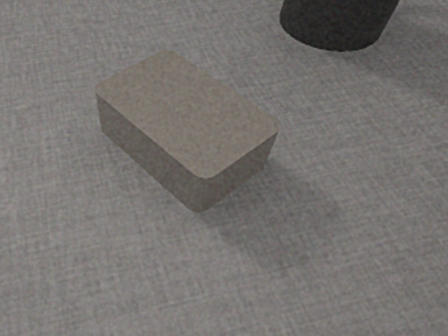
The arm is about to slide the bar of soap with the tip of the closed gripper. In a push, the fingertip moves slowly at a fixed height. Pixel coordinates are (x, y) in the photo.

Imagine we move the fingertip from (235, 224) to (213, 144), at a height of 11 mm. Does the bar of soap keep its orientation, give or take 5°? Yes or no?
No
